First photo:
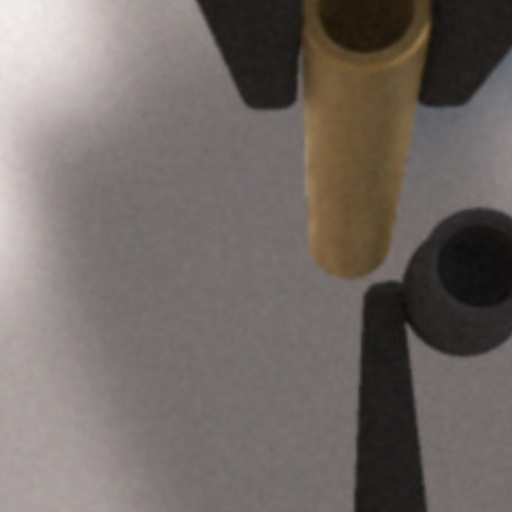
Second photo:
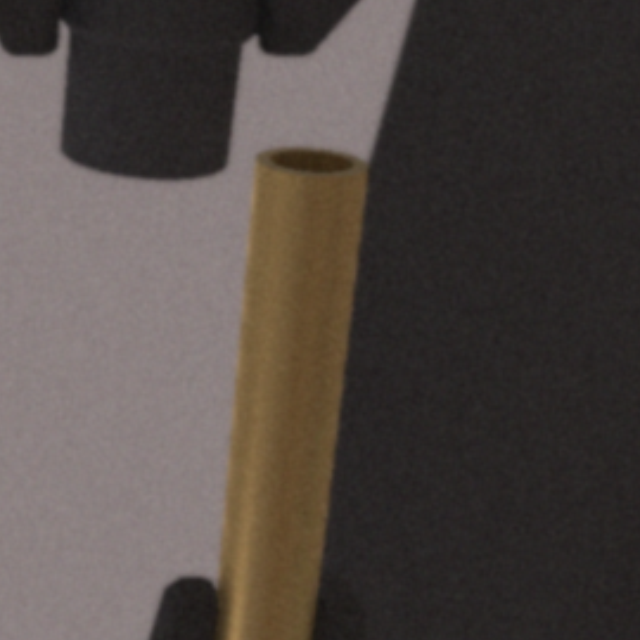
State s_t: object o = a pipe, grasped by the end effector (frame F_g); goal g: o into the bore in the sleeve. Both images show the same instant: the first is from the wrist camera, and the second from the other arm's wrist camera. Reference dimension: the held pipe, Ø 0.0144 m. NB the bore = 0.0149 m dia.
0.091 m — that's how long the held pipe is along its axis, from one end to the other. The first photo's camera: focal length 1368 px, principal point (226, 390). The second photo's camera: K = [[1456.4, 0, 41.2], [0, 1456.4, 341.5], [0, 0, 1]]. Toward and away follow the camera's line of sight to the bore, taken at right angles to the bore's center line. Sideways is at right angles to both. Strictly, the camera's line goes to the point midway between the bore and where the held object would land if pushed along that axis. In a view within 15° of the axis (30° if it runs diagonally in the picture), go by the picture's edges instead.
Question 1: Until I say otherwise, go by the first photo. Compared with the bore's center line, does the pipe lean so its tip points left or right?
Right
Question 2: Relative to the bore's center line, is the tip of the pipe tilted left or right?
Right
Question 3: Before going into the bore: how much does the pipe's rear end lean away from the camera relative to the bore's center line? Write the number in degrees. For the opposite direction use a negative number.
-1
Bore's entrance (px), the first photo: (481, 264)
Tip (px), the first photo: (349, 239)
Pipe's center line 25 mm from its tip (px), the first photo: (352, 194)
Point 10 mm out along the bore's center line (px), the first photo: (490, 248)
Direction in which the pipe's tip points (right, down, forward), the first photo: [0.07, 0.17, 0.98]
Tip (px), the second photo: (311, 161)
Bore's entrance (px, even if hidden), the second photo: (143, 157)
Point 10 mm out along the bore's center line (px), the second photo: (135, 235)
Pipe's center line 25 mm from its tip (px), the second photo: (292, 342)
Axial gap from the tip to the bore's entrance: 0.8 mm
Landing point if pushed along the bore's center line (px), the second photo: (312, 155)
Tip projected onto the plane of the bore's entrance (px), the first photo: (349, 240)
